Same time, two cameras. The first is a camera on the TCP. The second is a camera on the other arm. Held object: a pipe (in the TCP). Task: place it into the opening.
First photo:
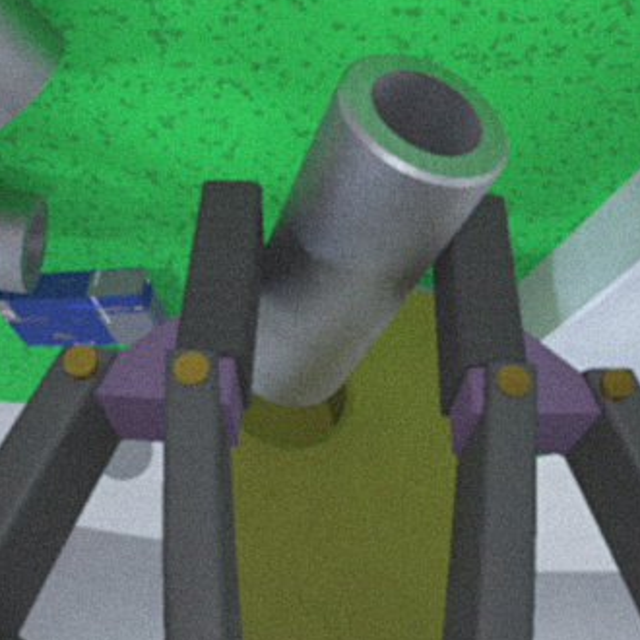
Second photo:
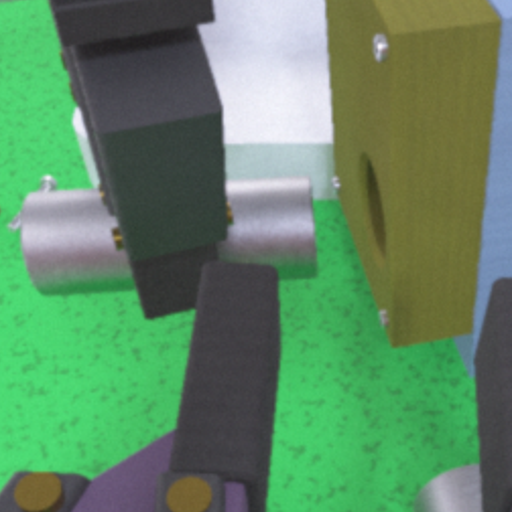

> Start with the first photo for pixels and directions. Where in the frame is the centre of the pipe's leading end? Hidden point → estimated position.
(289, 349)
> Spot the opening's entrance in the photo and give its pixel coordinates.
(289, 386)
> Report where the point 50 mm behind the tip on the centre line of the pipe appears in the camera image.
(381, 191)
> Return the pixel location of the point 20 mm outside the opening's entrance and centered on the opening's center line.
(301, 342)
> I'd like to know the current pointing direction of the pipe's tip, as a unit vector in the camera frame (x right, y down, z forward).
[-0.36, 0.56, 0.75]
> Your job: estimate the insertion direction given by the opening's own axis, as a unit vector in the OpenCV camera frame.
[-0.20, 0.57, 0.79]
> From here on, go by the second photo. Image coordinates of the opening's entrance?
(372, 210)
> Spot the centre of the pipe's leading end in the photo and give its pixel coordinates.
(313, 227)
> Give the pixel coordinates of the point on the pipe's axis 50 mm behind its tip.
(109, 240)
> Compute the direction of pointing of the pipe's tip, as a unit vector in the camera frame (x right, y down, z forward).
[1.00, -0.08, 0.06]
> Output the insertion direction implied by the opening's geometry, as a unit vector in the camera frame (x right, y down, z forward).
[0.97, -0.19, 0.18]
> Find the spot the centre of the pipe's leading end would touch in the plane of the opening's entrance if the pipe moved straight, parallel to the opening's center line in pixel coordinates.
(373, 217)
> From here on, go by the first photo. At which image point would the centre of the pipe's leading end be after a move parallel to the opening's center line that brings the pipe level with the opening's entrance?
(281, 383)
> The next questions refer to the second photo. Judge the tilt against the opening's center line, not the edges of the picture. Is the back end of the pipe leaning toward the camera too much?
No
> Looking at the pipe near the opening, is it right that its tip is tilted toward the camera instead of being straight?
Yes
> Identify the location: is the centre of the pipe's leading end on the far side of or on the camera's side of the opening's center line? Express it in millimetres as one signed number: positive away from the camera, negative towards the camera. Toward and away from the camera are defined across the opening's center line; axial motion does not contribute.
-1.0
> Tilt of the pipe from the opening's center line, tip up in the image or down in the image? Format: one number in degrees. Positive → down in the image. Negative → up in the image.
5
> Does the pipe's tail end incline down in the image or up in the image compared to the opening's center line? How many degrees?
Up, 5°
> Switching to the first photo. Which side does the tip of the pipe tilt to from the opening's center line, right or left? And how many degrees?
Left, 9°
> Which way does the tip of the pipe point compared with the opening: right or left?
Left
